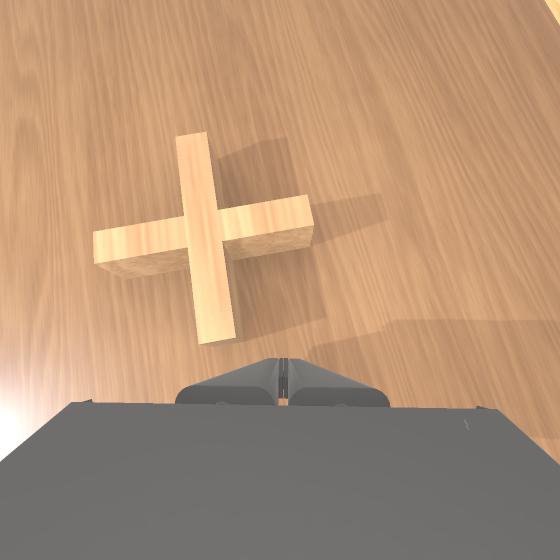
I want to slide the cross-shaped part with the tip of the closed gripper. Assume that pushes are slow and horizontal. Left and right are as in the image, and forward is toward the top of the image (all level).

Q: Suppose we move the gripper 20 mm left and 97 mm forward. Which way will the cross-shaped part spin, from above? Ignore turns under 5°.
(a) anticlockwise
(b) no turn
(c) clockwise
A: a

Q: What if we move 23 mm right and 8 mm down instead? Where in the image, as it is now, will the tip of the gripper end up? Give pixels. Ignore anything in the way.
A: (331, 367)
